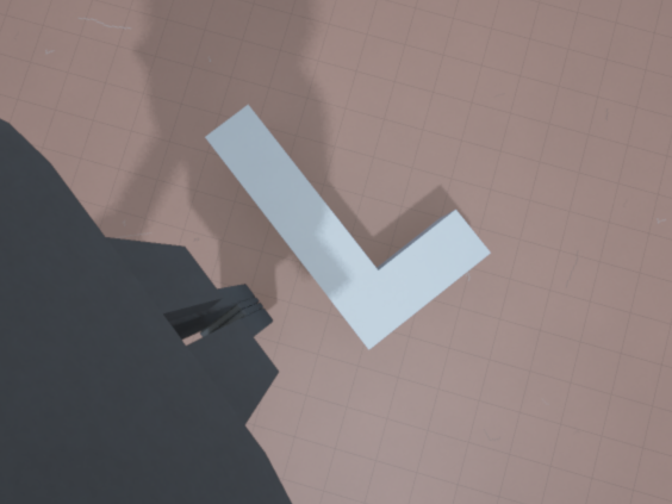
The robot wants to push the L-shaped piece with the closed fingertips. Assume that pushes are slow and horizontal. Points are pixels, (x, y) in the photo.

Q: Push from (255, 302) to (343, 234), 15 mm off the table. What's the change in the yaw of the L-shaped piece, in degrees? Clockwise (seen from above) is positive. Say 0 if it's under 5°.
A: 0

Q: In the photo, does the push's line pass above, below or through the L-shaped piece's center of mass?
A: Through it

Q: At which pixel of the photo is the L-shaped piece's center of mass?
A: (341, 236)

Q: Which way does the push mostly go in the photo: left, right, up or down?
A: right
